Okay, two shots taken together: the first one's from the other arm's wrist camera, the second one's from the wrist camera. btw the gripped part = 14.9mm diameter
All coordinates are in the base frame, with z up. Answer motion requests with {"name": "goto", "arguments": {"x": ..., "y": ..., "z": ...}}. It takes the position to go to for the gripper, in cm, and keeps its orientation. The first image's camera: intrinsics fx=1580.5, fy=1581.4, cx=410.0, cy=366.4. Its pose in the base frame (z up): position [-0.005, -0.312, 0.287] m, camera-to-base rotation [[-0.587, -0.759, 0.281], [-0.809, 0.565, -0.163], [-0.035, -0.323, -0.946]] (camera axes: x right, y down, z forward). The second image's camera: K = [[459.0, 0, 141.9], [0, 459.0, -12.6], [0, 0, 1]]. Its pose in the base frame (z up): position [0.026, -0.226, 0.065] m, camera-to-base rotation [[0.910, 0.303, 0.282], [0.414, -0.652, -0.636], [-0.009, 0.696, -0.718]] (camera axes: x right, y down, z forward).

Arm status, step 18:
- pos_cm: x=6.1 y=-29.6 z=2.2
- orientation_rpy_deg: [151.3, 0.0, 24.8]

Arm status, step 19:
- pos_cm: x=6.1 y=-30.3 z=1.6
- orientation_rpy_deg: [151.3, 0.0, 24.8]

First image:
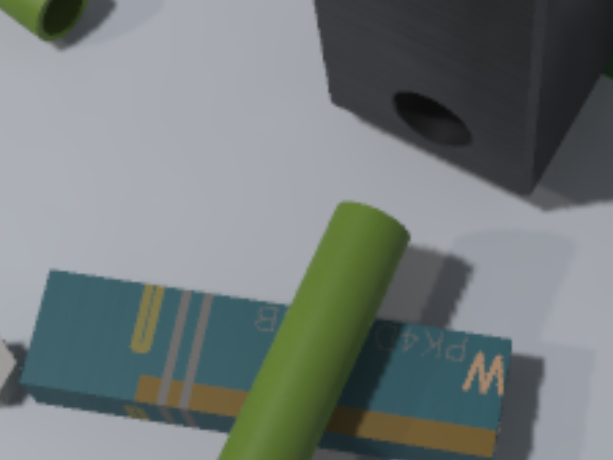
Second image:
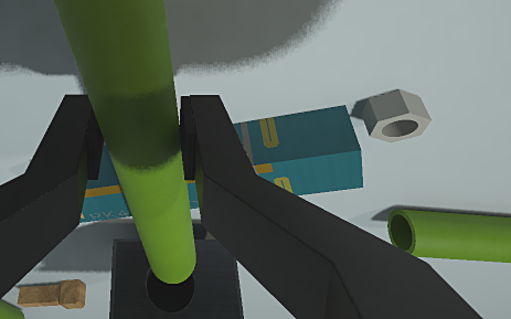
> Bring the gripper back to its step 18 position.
{"name": "goto", "arguments": {"x": 6.1, "y": -29.6, "z": 2.2}}
